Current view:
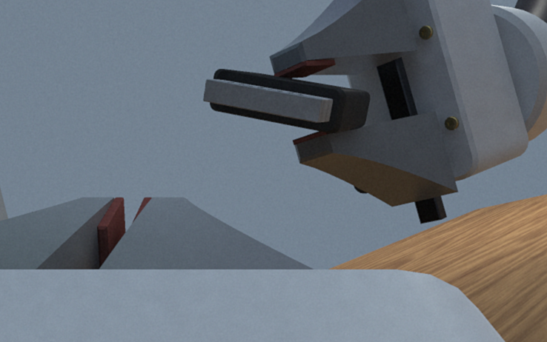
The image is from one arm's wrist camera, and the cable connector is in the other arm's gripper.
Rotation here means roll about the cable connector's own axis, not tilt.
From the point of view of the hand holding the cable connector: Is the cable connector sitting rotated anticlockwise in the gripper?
Yes
